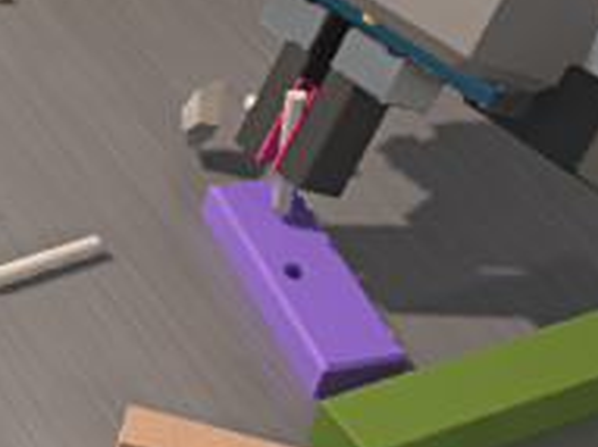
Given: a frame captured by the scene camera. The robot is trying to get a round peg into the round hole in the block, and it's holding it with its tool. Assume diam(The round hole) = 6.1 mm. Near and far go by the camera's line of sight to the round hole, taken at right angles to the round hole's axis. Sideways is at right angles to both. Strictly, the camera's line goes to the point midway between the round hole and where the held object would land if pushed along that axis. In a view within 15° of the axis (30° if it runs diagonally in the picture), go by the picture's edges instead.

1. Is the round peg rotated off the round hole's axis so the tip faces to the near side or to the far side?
Near side

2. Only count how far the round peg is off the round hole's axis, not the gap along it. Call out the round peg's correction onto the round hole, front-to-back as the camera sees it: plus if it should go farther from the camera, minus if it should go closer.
-19.5 mm

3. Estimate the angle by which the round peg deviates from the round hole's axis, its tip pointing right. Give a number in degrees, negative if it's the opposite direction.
9.3

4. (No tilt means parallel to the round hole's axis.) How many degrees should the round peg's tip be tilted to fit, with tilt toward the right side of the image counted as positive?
-9.3°
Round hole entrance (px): (295, 271)
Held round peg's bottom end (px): (279, 215)
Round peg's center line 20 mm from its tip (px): (288, 153)
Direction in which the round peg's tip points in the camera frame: [0.02, 0.80, 0.60]
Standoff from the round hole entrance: 1.2 mm
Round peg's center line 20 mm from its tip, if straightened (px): (298, 160)
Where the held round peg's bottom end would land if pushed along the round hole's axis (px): (278, 218)
